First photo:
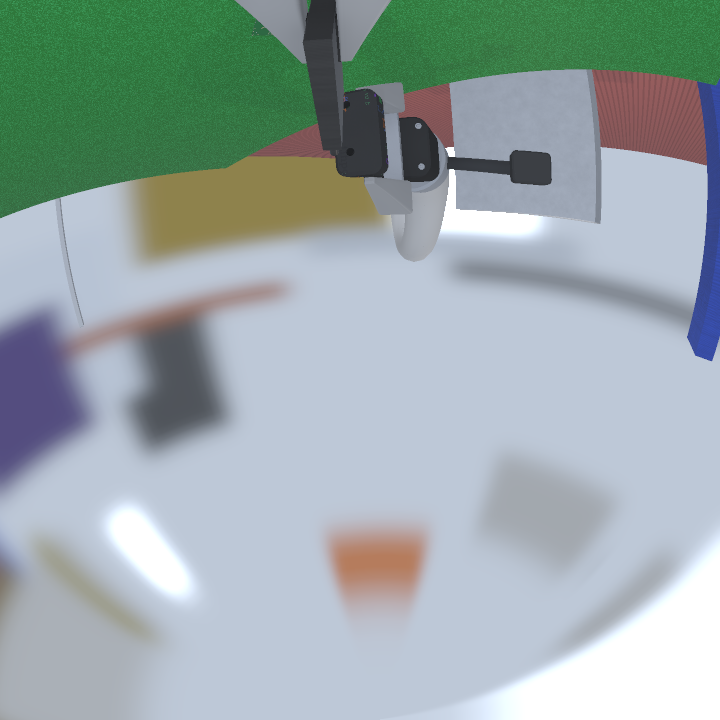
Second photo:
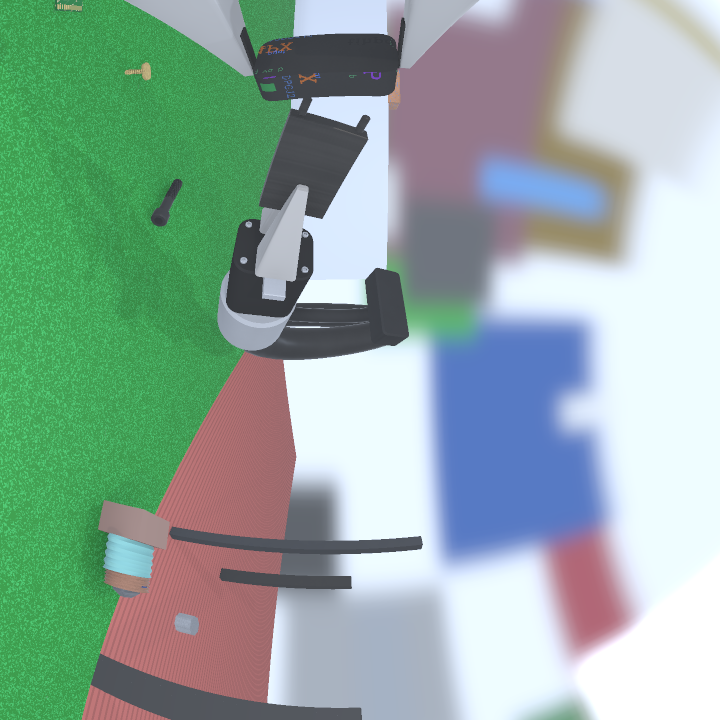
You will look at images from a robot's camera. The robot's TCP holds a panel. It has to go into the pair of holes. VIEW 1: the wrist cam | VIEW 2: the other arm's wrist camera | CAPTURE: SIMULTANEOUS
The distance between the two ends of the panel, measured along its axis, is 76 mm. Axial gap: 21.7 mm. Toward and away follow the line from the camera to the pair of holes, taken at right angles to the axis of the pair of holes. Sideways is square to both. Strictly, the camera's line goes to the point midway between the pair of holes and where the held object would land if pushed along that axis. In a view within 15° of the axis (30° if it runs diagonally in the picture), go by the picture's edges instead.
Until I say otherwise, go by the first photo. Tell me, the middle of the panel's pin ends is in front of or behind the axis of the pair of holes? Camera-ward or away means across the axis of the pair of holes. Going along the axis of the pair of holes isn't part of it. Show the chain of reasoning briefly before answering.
The first photo: tip at (335, 130), pair of holes at (348, 127)
The second photo: tip at (338, 106), pair of holes at (322, 74)
Let g be the gap along the axis, d the offset away from the first photo's camera, and s the offset downward in the first photo
s ≈ 4.3 mm
In the first photo it looks 5.3 mm out along the axis: 0.42 g + 0.91 d - 0.02 s = 5.3
In the second photo it looks 17.8 mm out along the axis: 0.76 g - 0.58 d - 0.27 s = 17.8
Solving: g = 21.8 mm, d = -4.1 mm
Answer: In front
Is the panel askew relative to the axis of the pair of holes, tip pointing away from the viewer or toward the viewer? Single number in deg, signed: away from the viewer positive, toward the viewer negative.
4
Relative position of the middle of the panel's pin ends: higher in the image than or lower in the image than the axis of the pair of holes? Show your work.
Tip at (335, 130), pair of holes at (348, 127)
Gap along the axis ≈ 21.7 mm
Pushed straight in, it lands at (350, 136)
Its miss has a component of 7.1 px toward the bottom of the picture
Scale that way ≈ 1.63 px/mm
Offset = 7.1 / 1.63 = 4.4 mm
Answer: Lower
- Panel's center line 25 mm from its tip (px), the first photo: (331, 99)
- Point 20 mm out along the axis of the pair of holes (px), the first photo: (333, 121)
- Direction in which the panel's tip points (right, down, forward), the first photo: [0.00, -0.02, 1.00]
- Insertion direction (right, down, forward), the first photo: [0.35, -0.44, 0.83]
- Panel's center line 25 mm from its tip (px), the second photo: (319, 144)
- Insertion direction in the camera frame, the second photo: [0.00, 0.00, -1.00]
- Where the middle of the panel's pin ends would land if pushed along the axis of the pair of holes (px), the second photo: (336, 75)
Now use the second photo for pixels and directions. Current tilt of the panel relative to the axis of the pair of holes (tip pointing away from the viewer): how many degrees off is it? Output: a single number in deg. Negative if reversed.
20
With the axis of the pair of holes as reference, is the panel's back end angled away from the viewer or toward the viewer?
Toward
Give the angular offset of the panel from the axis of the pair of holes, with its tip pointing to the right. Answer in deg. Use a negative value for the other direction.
28
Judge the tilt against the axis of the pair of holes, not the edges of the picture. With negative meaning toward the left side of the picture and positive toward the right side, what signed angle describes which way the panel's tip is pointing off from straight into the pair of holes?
+28°
